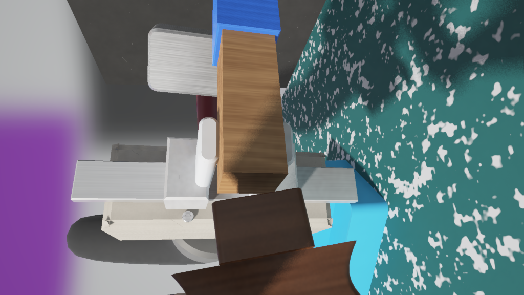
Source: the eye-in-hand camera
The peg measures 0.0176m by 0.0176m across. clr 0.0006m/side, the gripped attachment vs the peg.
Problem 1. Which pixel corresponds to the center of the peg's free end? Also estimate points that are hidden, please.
(250, 184)

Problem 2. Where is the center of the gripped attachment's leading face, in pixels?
(256, 205)

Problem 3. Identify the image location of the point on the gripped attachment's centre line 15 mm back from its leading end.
(266, 261)

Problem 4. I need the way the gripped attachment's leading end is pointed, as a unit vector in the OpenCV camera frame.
[-0.18, -0.90, 0.39]

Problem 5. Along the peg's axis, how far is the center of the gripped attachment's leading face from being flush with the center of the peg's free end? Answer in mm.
6.8 mm

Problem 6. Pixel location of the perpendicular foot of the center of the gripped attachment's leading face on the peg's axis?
(251, 206)

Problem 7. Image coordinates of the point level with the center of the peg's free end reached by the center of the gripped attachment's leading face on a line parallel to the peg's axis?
(255, 182)

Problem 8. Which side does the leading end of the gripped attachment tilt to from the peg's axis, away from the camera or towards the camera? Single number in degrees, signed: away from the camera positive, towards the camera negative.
-2

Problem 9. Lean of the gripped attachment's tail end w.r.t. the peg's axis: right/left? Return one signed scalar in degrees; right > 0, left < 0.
7

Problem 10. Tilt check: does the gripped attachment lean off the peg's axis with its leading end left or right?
Left

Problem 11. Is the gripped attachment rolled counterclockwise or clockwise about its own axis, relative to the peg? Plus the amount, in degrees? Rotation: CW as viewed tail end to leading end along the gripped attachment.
10° counterclockwise
